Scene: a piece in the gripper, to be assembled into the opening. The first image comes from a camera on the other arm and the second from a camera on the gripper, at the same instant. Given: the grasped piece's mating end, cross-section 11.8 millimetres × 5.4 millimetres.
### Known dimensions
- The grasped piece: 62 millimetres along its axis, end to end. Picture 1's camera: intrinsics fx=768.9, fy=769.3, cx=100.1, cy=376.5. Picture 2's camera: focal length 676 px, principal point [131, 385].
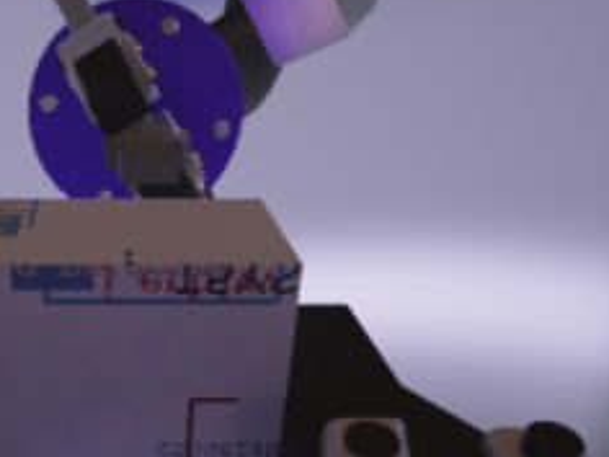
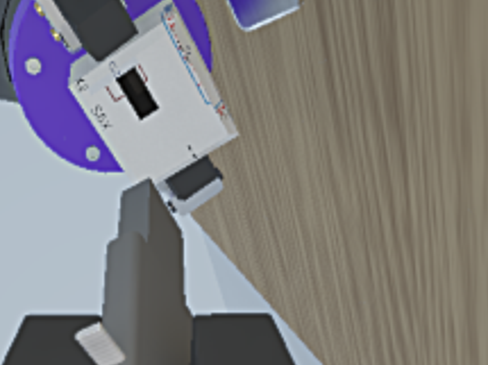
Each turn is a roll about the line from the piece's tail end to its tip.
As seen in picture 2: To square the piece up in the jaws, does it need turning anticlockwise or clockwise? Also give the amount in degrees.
Clockwise, 29°
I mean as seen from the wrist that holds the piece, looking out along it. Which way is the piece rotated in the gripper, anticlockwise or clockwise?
Anticlockwise
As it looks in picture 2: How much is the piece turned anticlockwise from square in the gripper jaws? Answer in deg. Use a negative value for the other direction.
29
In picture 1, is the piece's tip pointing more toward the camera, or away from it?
Toward
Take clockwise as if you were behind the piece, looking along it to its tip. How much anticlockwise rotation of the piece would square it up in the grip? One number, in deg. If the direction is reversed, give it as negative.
-29
